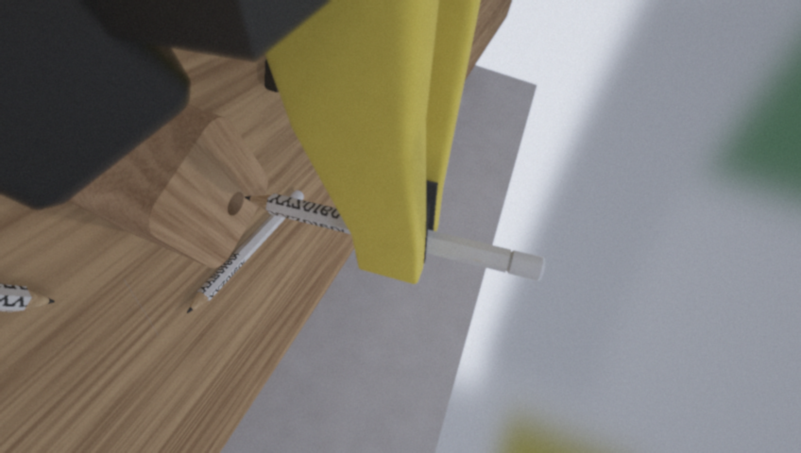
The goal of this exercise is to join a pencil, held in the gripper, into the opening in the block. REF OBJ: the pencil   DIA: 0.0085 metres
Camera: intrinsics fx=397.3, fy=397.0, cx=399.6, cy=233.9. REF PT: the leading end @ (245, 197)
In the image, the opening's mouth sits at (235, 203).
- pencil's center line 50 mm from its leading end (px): (360, 225)
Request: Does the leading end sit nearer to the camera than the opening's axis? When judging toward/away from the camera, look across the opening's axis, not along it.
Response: no
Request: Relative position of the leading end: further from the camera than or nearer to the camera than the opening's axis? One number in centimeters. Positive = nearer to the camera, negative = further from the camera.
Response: -0.42
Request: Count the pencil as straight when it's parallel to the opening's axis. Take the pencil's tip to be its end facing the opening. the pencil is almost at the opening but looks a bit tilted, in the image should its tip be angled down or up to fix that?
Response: its tip should be angled up.
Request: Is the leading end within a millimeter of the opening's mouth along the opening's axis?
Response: yes
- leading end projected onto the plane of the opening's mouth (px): (244, 197)
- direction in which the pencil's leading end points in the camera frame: [-0.95, -0.23, 0.22]
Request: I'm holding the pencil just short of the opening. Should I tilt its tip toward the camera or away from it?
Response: Toward the camera.
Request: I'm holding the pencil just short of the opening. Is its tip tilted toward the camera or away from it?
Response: Away from the camera.
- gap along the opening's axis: 0.02 cm
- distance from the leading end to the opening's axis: 0.57 cm
